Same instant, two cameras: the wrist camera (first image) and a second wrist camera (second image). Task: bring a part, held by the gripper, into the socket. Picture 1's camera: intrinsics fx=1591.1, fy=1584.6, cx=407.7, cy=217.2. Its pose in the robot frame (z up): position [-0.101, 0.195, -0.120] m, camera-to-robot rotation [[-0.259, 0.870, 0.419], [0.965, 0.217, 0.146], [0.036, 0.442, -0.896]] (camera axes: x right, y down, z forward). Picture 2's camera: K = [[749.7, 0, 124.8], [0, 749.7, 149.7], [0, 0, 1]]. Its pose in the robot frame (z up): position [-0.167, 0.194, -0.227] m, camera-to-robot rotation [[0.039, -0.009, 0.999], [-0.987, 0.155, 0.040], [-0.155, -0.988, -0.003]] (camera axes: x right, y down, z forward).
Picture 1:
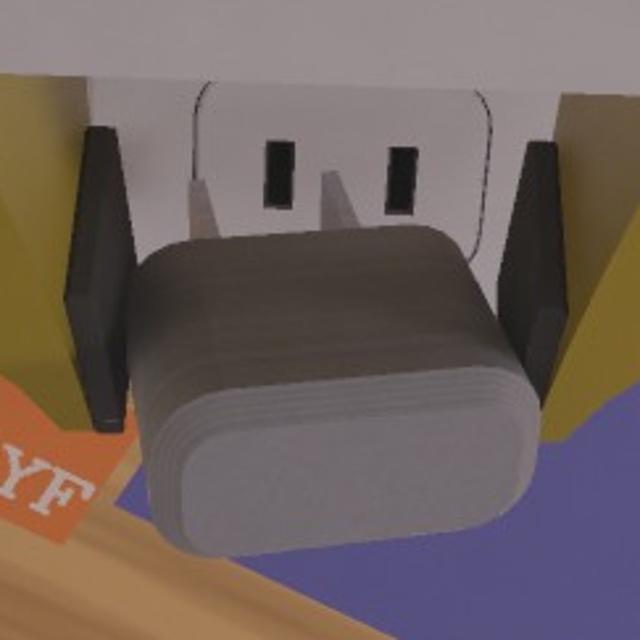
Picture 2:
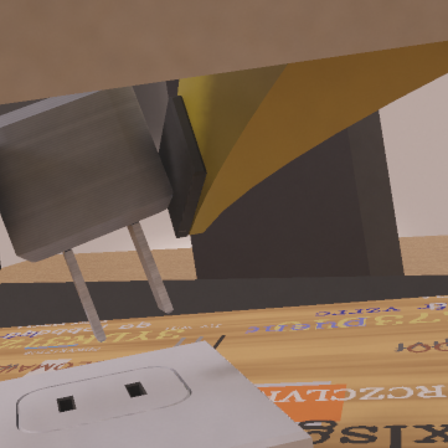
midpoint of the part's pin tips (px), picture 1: (262, 202)
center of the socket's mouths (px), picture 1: (340, 178)
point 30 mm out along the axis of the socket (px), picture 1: (339, 322)
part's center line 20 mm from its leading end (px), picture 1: (300, 315)
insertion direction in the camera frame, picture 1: [-0.04, -0.44, 0.90]
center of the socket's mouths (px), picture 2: (101, 396)
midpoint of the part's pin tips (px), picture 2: (134, 324)
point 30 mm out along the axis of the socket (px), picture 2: (75, 231)
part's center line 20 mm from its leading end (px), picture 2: (93, 219)
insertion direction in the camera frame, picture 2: [0.16, 0.99, 0.00]
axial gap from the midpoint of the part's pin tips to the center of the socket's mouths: 12.2 mm
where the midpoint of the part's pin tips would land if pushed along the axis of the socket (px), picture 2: (144, 392)
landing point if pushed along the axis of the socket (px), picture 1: (267, 150)

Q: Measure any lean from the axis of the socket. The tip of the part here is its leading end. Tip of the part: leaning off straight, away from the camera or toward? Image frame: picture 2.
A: Toward

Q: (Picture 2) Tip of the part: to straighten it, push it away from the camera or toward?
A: Away

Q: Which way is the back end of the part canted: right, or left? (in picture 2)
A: It's canted left.

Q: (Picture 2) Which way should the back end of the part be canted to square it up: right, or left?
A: It should be canted right.

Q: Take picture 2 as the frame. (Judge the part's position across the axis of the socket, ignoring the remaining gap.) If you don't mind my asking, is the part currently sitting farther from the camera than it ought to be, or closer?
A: closer

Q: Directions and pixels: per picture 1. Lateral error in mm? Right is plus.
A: -7.6 mm
